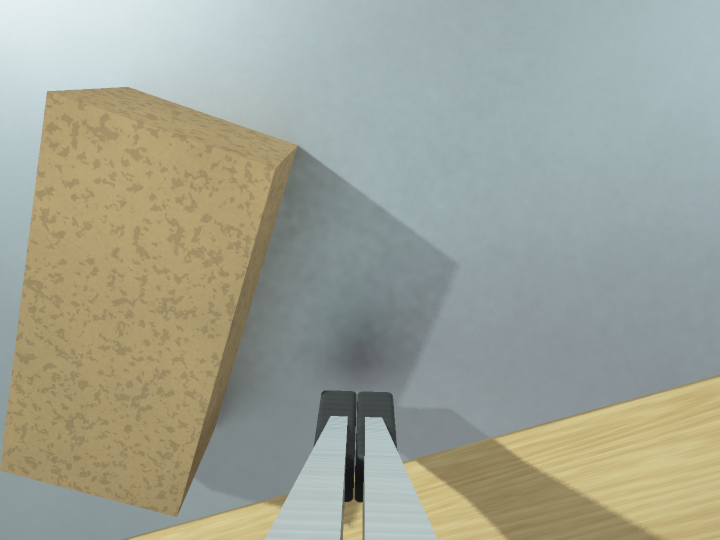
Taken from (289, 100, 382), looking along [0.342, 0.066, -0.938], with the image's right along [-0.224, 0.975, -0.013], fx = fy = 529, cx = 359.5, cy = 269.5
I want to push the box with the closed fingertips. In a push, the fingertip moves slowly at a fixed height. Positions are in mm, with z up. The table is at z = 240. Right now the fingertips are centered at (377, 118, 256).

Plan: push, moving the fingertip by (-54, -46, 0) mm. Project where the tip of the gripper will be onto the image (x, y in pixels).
(222, 192)

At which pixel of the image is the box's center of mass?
(152, 303)

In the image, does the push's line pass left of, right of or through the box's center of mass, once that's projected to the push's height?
Right of it

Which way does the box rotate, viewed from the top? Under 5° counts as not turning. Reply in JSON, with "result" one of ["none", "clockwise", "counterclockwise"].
{"result": "counterclockwise"}

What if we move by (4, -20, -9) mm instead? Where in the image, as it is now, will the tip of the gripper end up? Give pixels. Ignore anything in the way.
(288, 391)
